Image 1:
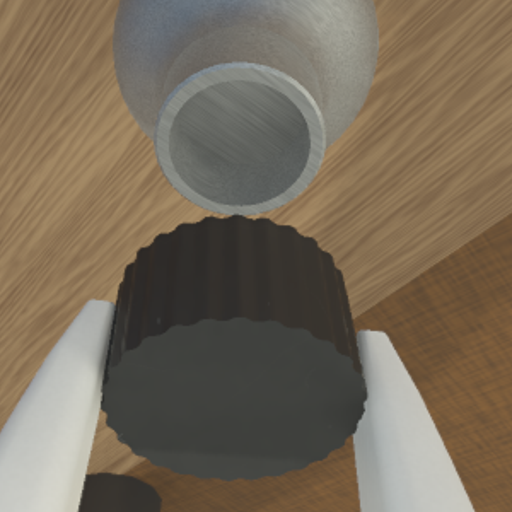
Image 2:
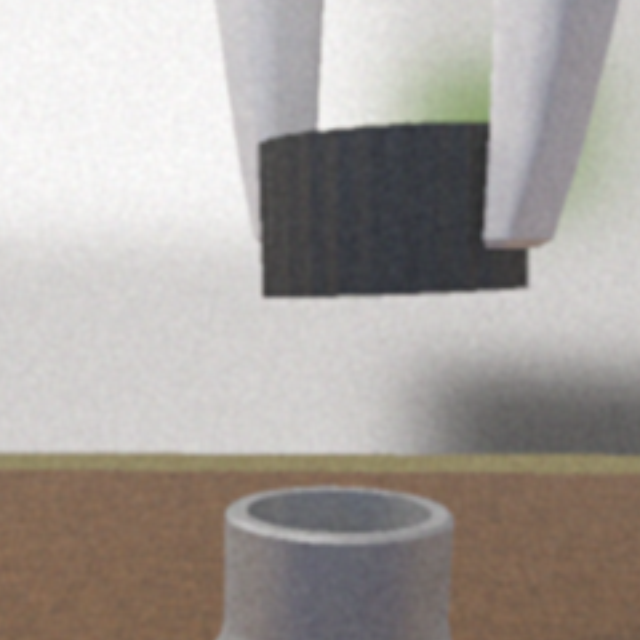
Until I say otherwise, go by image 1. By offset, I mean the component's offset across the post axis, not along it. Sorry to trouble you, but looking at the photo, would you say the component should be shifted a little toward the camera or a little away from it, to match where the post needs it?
toward

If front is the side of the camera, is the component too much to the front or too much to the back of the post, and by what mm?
Too much to the back, 13.5 mm.

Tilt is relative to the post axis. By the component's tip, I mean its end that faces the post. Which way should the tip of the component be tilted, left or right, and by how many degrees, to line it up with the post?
Right, 3 degrees

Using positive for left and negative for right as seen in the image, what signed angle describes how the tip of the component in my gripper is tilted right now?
3°

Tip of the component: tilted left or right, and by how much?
Left by 3°
